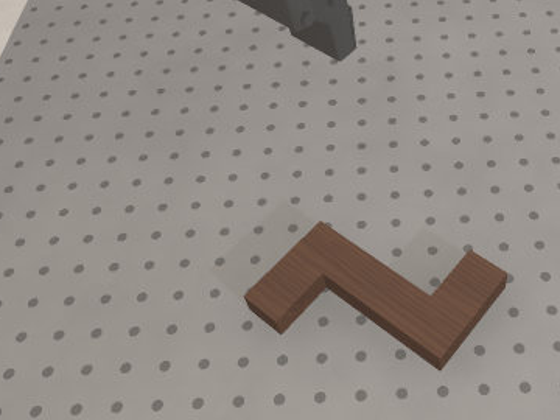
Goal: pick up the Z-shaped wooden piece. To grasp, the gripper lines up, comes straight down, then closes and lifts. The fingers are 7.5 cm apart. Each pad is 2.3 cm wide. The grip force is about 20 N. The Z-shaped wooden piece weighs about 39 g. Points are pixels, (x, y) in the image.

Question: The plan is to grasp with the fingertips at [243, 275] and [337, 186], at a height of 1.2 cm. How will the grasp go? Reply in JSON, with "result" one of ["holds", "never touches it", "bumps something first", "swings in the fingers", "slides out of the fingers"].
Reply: {"result": "bumps something first"}
